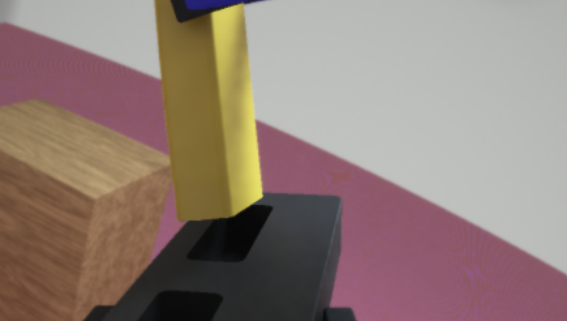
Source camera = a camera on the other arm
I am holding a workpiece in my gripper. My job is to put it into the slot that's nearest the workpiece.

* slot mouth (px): (233,229)
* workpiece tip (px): (224,207)
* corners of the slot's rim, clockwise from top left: (226,203), (274,205), (243,263), (183,259)
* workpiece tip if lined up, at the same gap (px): (232,209)
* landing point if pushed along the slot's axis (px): (225,227)
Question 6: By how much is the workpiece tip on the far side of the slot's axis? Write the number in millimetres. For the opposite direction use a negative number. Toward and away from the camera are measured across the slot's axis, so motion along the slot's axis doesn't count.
1.5
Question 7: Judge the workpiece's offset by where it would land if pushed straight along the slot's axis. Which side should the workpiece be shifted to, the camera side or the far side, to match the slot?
The camera side, 1.5 mm.
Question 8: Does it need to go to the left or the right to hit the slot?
right
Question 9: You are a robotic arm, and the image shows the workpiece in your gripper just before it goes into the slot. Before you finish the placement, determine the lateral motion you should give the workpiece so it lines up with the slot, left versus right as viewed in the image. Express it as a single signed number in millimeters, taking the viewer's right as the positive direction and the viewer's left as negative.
+2.0 mm
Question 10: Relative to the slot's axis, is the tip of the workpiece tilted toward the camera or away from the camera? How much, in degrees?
13 deg toward
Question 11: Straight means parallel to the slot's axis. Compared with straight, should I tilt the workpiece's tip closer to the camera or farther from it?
Farther from the camera.
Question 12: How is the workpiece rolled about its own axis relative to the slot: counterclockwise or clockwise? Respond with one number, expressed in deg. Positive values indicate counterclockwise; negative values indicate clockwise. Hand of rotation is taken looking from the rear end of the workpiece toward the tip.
2
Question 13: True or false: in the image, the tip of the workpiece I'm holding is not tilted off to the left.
True
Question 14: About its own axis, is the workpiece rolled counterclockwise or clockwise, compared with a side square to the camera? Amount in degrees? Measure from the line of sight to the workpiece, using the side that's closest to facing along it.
16 deg clockwise
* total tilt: 13 deg
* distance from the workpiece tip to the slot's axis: 2.5 mm
